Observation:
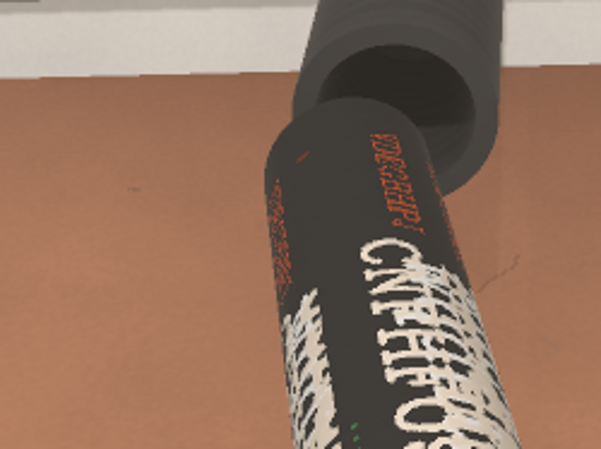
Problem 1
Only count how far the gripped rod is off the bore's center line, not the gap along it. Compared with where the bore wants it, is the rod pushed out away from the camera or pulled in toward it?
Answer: Pushed out
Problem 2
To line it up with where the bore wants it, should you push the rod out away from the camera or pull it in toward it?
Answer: Pull in
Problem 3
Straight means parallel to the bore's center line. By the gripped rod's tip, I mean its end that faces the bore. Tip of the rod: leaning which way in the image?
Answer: Left
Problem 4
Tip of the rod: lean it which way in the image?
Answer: Right
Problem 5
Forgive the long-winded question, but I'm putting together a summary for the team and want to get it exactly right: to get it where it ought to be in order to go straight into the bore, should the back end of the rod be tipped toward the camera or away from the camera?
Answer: Away
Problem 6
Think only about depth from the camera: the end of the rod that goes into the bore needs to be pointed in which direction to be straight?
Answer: Toward the camera
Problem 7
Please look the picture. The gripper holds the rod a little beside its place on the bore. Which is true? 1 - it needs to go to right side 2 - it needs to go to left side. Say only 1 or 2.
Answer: 1
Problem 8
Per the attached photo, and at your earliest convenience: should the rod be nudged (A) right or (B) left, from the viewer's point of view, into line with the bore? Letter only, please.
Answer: A
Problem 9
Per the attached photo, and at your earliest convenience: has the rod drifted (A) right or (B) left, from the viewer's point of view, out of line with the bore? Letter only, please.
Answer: B
